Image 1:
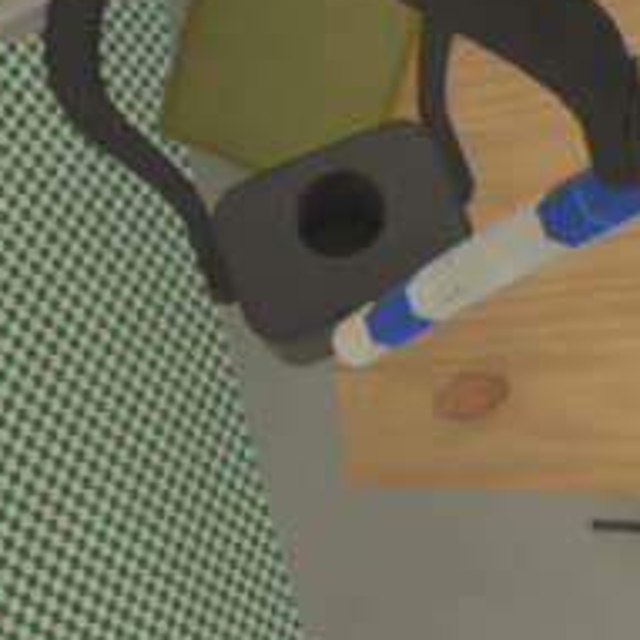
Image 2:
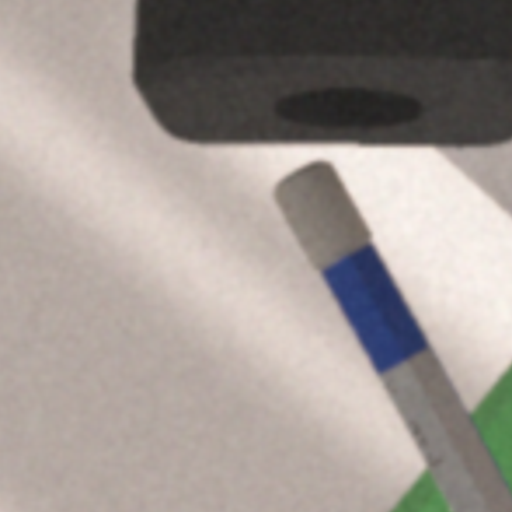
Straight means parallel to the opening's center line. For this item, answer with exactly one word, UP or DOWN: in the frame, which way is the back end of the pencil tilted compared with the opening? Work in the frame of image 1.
UP
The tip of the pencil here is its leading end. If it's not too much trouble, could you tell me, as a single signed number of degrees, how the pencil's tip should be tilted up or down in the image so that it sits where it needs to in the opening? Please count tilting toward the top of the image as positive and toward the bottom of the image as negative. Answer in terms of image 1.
+8°
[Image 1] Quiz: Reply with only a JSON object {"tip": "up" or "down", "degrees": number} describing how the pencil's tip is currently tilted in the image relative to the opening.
{"tip": "down", "degrees": 8}
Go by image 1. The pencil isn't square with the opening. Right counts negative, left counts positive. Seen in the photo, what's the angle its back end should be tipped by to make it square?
28°
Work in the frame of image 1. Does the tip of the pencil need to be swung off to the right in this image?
Yes.
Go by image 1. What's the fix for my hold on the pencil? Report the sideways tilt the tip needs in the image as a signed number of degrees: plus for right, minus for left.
28°
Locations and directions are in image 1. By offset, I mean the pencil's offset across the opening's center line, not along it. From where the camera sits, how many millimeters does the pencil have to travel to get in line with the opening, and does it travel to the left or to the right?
3 mm, to the left
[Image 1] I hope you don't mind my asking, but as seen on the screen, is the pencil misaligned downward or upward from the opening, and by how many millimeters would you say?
Downward, 25 mm
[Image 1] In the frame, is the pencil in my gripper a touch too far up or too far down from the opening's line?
down
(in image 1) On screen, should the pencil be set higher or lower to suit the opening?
higher
